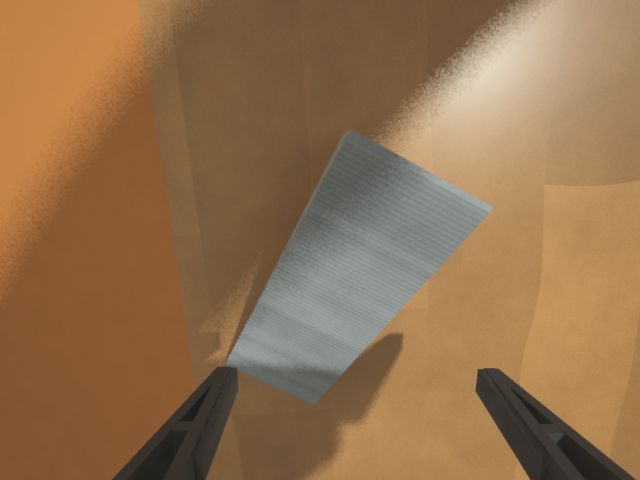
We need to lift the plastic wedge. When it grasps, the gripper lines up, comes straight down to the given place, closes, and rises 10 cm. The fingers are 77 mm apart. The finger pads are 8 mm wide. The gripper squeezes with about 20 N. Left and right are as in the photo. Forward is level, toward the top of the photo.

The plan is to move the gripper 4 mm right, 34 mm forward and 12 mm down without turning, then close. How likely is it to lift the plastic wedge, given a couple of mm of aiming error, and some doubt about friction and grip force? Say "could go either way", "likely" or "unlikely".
unlikely

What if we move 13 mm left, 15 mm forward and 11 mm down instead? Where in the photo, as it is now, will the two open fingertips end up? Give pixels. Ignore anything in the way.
(206, 320) and (430, 321)

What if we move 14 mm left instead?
(194, 377) and (430, 379)
